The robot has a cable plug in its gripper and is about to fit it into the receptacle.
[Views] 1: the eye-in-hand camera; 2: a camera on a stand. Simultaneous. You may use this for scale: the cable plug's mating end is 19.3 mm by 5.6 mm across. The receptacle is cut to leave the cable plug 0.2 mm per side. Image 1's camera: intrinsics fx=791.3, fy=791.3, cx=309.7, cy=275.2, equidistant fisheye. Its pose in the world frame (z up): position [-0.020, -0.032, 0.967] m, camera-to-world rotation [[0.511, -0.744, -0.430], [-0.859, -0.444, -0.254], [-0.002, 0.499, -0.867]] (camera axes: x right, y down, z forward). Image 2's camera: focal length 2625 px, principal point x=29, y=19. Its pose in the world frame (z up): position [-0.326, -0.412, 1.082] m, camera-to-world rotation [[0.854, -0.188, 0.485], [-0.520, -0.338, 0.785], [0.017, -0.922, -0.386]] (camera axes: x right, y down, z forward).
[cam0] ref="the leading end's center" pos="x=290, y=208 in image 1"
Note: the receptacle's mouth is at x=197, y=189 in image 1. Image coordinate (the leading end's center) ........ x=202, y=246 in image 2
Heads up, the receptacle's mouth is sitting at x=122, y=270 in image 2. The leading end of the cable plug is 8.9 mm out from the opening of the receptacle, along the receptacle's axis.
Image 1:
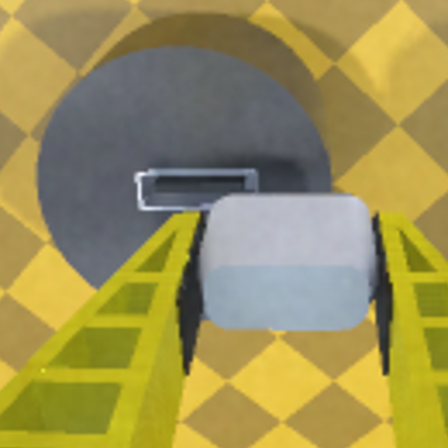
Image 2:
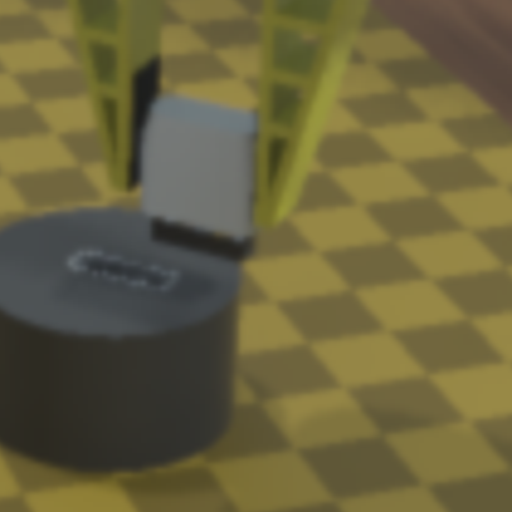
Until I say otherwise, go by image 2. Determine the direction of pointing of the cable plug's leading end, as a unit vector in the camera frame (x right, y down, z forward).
[-0.02, 0.92, 0.39]
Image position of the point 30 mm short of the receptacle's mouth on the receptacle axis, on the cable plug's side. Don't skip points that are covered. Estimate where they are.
x=127, y=127
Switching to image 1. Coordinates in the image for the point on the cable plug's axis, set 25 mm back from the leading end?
x=286, y=289
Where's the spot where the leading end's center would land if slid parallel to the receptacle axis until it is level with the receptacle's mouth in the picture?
x=292, y=186
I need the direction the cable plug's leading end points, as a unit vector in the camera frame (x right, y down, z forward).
[0.00, -0.50, 0.87]
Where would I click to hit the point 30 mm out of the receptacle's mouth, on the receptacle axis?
x=169, y=278
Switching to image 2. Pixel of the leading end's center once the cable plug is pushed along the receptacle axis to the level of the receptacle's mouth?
x=200, y=289
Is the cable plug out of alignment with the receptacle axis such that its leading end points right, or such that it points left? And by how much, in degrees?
0°
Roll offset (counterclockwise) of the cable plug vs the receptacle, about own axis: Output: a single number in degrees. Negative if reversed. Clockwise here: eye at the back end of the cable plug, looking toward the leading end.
0
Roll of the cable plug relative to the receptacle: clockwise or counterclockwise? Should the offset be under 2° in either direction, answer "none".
none
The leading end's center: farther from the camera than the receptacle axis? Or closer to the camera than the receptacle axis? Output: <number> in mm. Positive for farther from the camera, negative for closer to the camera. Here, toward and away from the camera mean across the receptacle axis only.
-6.0
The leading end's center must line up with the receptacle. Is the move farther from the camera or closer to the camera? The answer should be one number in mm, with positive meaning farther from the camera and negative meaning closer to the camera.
6.0
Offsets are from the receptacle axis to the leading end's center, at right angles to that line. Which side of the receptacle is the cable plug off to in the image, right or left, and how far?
Right, 14.9 mm
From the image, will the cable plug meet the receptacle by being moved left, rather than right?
Yes
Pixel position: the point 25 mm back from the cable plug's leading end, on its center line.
x=208, y=124
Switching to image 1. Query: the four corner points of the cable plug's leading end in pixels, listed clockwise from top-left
x=229, y=192, x=352, y=192, x=351, y=224, x=231, y=224
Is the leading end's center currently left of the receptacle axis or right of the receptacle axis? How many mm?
right, 15.6 mm
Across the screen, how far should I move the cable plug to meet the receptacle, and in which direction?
15.6 mm to the left
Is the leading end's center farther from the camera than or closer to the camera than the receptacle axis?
closer
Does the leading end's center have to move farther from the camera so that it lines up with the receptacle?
yes
